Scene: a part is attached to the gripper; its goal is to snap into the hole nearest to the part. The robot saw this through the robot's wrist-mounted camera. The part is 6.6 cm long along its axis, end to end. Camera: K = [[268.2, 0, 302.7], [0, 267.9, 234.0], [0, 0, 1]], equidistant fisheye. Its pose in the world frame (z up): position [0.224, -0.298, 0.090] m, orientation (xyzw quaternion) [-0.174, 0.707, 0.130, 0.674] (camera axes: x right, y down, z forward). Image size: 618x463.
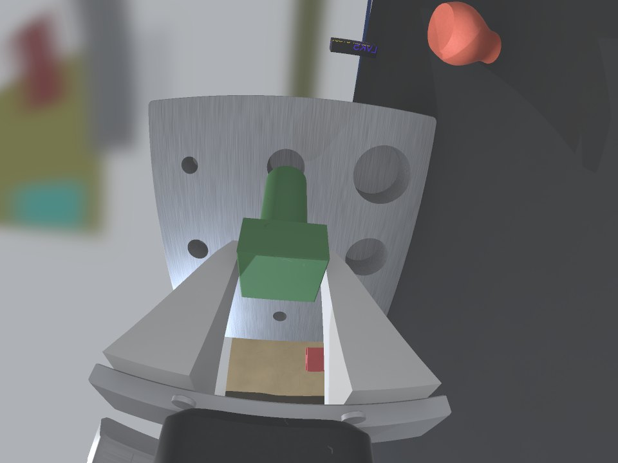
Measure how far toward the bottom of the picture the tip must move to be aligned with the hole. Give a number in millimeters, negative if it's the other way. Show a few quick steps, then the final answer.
Tip at (286, 180), hole at (285, 167)
Gap along the axis ≈ 12.8 mm
Pushed straight in, it lands at (287, 174)
Its miss has a component of 7.2 px toward the bottom of the picture
Scale that way ≈ 1.59 px/mm
Offset = 7.2 / 1.59 = 4.5 mm
Final answer: -4.5
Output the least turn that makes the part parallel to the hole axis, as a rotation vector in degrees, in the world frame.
[0, 0, 21]
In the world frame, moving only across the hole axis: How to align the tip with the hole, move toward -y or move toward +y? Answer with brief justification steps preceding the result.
Move to the right ≈ -0.7 mm, along [0.00, -0.07, -1.00]
Move toward the bottom of the picture ≈ -4.5 mm, along [0.05, 1.00, -0.07]
y: -0.7 × -0.07 + -4.5 × 1.0 = -4.5 mm
Final answer: -y
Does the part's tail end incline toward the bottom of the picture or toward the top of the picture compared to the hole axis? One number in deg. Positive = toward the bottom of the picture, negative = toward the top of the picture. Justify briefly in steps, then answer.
Tip at (286, 180)
50 mm back along its center line: (282, 250)
If it were straight, that would be at (282, 215)
The difference has a component of 38.3 px toward the bottom of the picture
At about 2.17 px/mm, that's 38.3 / 2.17 = 17.6 mm
Its tail end leans asin(17.6 / 50) = 21° that way, so its tip points toward the top of the picture
Final answer: 21
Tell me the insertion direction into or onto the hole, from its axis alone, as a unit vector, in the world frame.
[1.00, -0.05, 0.00]
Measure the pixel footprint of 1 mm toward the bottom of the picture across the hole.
1.6
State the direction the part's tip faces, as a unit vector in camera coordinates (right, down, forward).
[-0.01, -0.74, 0.67]
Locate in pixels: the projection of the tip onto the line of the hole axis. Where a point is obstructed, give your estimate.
(285, 172)
